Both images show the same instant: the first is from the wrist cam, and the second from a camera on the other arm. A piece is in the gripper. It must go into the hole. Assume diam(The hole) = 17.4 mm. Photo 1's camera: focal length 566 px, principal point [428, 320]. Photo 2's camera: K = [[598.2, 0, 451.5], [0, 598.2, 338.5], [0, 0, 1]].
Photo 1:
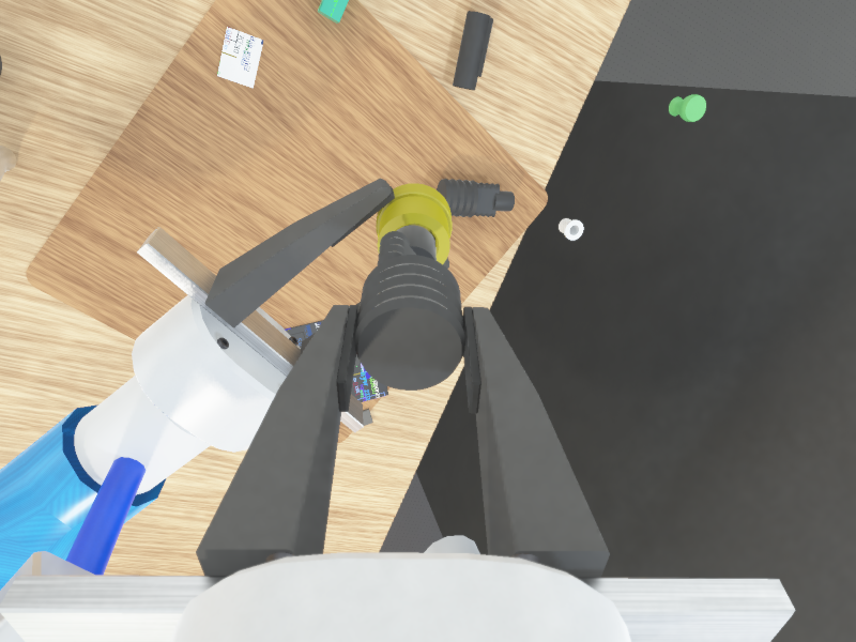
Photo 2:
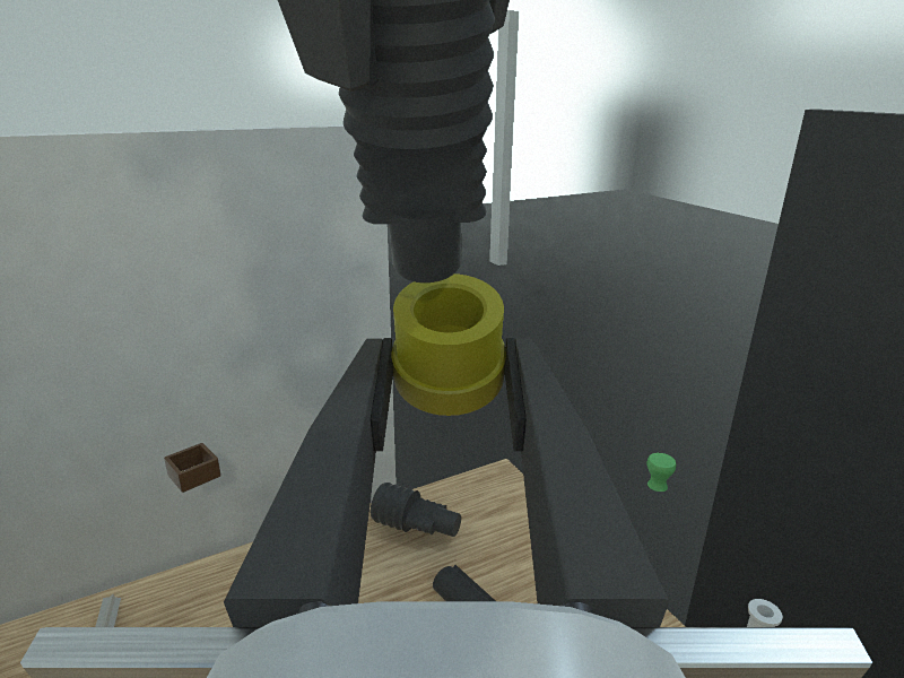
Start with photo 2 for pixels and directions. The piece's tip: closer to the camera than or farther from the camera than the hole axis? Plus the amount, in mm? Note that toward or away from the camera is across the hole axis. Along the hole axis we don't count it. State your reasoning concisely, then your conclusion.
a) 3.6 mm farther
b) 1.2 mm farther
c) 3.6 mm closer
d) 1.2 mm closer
Photo 2: tip at [427, 263], hole at [448, 306]
Photo 1: tip at [412, 245], hole at [413, 246]
Let g be the gap along the axis, d the offset away from photo 2's camera, and s the offset to the right in photo 2
s ≈ -4.9 mm
In photo 2 it looks 10.3 mm out along the axis: 0.77 g + 0.64 d + 0.01 s = 10.3
In photo 1 it looks -0.3 mm out along the axis: 0.48 g - 0.57 d + 0.67 s = -0.3
Solving: g = 10.5 mm, d = 3.6 mm
Final answer: a
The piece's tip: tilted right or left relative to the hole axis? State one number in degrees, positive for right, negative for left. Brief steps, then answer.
Tip at [427, 263]
50 mm back along its center line: [413, 36]
If it were straight, that would be at [419, 38]
The difference has a component of 6.8 px left
At about 5.5 px/mm, that's 6.8 / 5.5 = 1.2 mm
Its back end leans asin(1.2 / 50) = 1° that way, so its tip points right
Final answer: 1
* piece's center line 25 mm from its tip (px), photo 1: [411, 281]
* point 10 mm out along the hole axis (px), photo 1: [413, 259]
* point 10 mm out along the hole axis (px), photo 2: [448, 274]
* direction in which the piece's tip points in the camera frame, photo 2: [0.03, 0.74, 0.67]
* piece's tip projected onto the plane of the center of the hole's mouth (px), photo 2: [428, 297]
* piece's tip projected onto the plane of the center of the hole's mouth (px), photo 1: [412, 231]
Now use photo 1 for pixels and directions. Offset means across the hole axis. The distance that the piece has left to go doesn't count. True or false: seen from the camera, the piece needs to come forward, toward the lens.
False
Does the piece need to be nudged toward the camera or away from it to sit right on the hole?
Away from it
